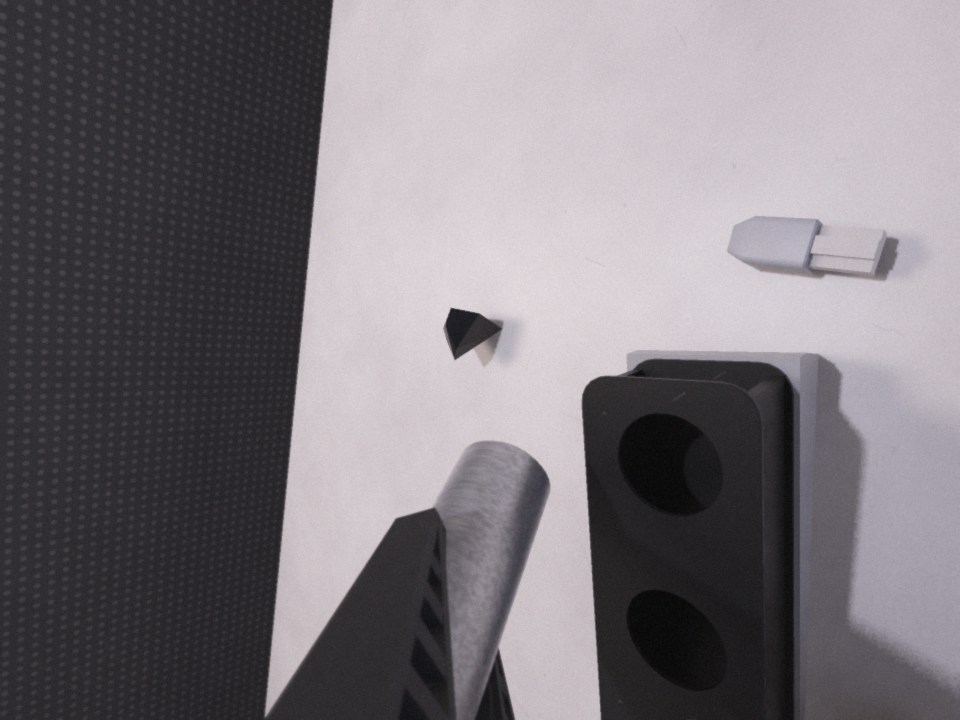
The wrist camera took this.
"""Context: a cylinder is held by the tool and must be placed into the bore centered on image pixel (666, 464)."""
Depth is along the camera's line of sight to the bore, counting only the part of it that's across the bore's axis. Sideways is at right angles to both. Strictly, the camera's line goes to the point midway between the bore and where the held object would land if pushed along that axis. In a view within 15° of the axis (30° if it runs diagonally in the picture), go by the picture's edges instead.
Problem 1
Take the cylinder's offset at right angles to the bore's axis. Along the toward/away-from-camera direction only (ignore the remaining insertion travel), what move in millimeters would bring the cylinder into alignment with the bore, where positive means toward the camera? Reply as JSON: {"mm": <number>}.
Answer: {"mm": 32.7}

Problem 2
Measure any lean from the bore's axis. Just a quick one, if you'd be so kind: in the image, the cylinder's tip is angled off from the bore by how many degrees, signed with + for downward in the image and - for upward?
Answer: -30.1°

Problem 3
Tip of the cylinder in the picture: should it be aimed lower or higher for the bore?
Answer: lower

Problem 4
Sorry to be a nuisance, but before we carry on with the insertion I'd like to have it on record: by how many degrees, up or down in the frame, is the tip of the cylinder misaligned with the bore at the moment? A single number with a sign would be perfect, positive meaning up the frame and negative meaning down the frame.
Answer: +30.1°

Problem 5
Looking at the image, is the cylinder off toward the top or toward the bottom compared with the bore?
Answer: It's off toward the top of the image.

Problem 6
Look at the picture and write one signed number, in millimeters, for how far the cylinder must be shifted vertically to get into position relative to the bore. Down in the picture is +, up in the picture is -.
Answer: +19.7 mm

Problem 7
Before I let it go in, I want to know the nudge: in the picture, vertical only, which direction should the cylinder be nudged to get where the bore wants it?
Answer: Down
